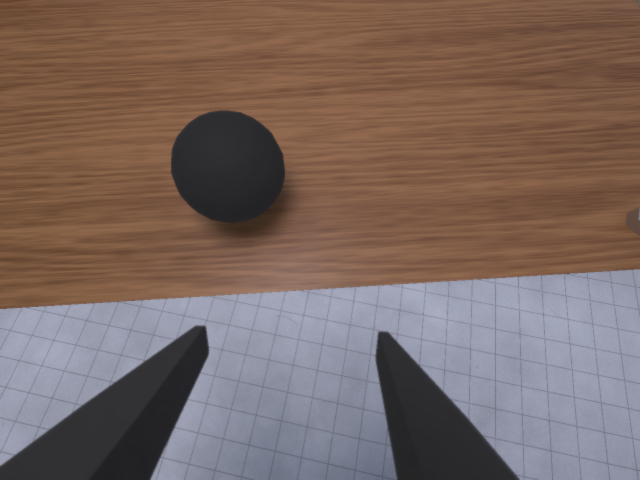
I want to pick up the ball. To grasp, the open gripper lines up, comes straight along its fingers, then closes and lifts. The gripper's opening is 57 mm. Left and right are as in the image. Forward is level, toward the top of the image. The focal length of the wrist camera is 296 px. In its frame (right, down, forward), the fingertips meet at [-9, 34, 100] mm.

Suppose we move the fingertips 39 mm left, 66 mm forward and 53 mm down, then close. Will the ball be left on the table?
Yes.

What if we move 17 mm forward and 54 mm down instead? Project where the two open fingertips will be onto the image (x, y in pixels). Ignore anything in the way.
[248, 307] and [356, 310]

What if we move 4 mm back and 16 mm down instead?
[221, 349] and [370, 354]
